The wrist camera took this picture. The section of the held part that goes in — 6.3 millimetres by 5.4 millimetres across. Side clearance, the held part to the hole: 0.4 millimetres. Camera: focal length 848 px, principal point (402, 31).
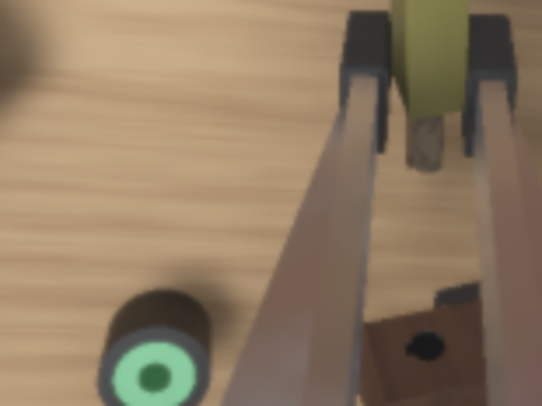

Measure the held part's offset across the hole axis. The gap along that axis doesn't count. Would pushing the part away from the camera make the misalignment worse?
Yes
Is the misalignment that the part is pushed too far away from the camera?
Yes
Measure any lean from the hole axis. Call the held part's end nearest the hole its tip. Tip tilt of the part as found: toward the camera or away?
As found, the tip is tilted 2.4° away from the camera.
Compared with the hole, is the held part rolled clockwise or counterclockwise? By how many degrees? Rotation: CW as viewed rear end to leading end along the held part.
Can't tell exactly from this view: probably between 16.0 deg clockwise and 13.0 deg counterclockwise. A closer look or another angle would help.
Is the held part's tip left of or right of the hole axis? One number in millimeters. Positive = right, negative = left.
-1.8
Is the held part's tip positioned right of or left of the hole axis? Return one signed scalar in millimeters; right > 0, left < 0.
-1.8
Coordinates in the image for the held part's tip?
(427, 163)
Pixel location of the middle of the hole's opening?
(427, 345)
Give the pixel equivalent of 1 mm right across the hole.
5.5
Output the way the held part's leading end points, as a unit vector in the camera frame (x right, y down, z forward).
[0.01, 0.82, 0.57]
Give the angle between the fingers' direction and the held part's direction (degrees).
87.6
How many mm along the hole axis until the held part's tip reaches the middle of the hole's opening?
34.7 mm
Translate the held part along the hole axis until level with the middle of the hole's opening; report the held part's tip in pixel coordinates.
(420, 300)
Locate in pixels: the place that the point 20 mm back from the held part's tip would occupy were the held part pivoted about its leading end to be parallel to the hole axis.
(431, 66)
